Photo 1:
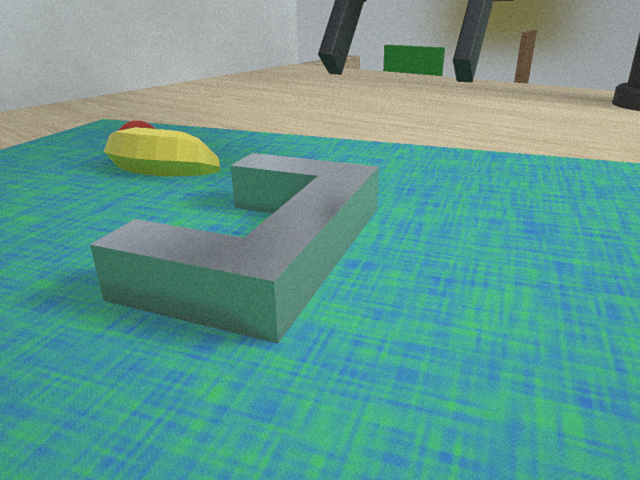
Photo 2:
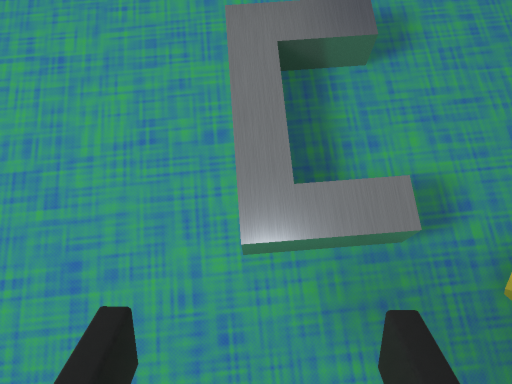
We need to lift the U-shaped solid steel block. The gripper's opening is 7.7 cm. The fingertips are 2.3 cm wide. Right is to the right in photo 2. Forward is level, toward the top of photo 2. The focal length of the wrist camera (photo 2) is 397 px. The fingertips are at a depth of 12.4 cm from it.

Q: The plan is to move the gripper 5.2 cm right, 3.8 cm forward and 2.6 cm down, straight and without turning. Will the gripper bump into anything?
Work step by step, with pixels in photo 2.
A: Path of the gripper's tip: (258, 339) to (386, 239)
Height above the table: 7.9 cm to 5.3 cm
Nothing is in the way.
Answer: No
